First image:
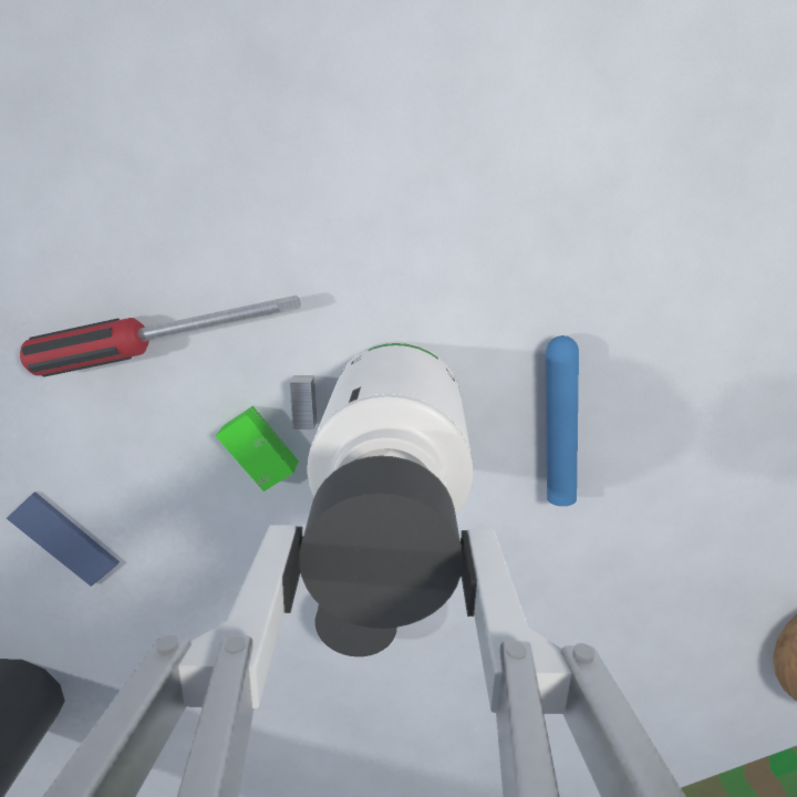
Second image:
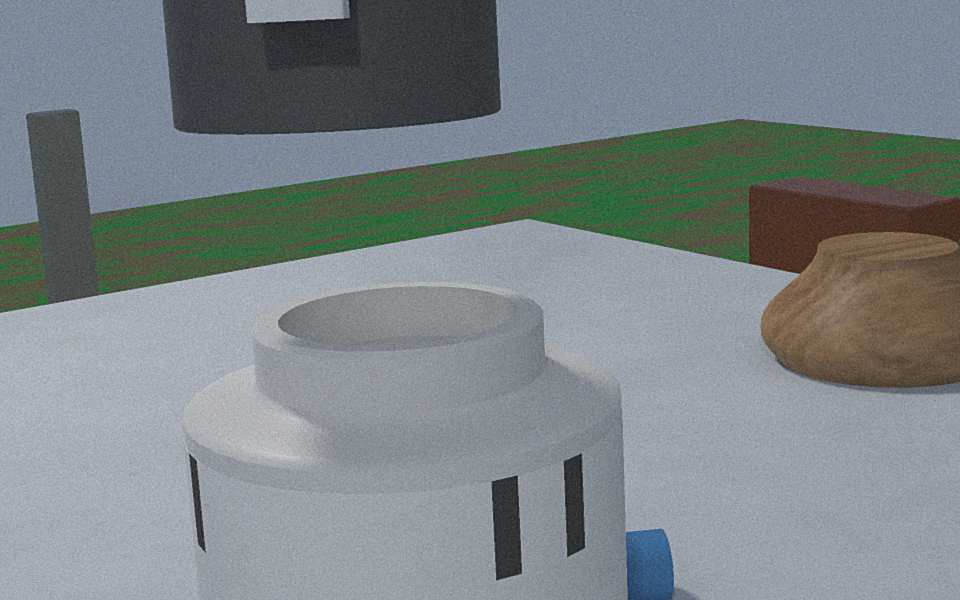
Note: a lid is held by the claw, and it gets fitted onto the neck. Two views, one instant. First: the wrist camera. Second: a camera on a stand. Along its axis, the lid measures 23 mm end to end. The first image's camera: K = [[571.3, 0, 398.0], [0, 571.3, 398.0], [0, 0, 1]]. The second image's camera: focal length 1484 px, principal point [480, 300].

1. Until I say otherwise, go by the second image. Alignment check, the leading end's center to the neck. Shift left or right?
Right
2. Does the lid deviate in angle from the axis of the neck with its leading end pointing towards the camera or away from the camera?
Towards
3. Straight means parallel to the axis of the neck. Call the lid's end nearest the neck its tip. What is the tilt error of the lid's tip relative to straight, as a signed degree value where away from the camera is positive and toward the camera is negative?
-2°
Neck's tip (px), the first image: [387, 490]
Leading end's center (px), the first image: [382, 520]
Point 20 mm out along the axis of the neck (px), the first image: [384, 519]
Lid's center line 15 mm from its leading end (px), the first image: [381, 547]
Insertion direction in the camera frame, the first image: [0.04, -0.37, 0.93]
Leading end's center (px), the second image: [339, 118]
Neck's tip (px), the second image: [397, 313]
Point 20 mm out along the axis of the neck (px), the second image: [389, 185]
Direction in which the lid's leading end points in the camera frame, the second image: [0.05, 0.98, 0.20]
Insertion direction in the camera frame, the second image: [0.05, 0.97, 0.23]
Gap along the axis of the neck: 31 mm
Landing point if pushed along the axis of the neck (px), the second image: [353, 315]
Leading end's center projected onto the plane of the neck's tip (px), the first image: [387, 475]
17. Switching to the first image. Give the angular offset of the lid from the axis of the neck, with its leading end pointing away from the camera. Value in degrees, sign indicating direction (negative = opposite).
0
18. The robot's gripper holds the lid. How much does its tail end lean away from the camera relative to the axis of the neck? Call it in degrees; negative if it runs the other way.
0
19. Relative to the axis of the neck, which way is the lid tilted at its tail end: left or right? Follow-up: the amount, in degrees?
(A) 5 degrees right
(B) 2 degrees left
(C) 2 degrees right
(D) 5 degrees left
C
